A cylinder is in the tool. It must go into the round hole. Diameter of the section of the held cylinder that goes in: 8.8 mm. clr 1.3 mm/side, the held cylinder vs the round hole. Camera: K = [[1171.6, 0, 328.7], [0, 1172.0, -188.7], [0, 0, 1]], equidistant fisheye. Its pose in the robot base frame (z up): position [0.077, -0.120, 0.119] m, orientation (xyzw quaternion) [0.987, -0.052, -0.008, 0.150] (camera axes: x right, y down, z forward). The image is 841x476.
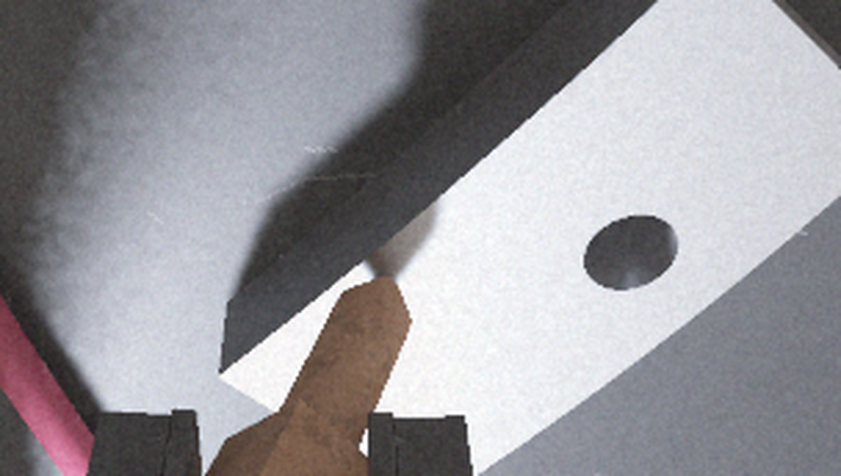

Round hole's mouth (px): [631, 253]
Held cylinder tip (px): [386, 286]
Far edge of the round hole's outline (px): [635, 288]
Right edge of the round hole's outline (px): [678, 241]
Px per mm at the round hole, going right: 8.6
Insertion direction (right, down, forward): [0.00, -0.30, 0.95]
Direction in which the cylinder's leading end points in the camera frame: [0.32, -0.28, 0.91]
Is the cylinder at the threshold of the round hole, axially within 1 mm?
Yes
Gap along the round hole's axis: 0.6 mm
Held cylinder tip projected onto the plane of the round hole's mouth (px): [386, 283]
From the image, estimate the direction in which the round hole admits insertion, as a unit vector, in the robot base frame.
[0.00, 0.00, -1.00]
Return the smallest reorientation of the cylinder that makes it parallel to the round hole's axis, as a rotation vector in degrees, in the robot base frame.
[2, 18, 0]
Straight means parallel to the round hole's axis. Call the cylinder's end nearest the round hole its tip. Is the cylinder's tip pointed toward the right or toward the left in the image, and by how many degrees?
Toward the right, 18°
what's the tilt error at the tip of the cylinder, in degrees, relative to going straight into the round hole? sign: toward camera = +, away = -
-5°
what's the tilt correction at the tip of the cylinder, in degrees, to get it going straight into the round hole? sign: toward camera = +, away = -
+5°
